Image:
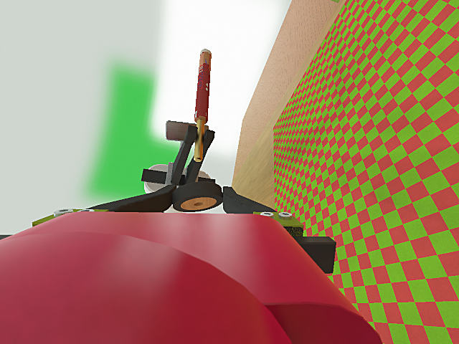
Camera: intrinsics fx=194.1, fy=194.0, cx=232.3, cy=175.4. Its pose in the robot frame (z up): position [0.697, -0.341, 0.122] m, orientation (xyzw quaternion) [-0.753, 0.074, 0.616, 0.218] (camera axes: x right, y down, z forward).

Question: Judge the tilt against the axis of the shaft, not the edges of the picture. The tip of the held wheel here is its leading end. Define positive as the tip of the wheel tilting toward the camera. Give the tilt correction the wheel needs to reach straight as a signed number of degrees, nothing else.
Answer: 5
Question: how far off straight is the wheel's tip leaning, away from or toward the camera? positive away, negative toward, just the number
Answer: +5°
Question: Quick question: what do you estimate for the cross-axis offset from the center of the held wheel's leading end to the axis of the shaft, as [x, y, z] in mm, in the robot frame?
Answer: [-3.4, -0.2, 1.4]
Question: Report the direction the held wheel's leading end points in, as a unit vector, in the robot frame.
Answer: [-0.09, 0.94, 0.33]
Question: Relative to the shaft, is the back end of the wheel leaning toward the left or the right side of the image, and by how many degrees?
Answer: Toward the right side, 10 degrees
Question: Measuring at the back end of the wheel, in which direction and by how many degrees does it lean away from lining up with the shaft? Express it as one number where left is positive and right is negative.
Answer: -10°
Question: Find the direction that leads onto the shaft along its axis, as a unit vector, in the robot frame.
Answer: [0.00, 0.99, 0.16]
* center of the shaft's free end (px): (197, 160)
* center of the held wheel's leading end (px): (197, 191)
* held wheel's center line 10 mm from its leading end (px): (198, 203)
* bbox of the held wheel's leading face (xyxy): [172, 181, 221, 200]
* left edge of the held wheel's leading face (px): (172, 194)
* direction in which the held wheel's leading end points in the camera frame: [-0.19, -0.88, 0.43]
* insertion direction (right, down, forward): [0.00, -0.92, 0.39]
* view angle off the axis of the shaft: 63 degrees
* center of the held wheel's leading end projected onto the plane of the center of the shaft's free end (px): (199, 159)
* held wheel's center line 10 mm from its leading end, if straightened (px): (196, 203)
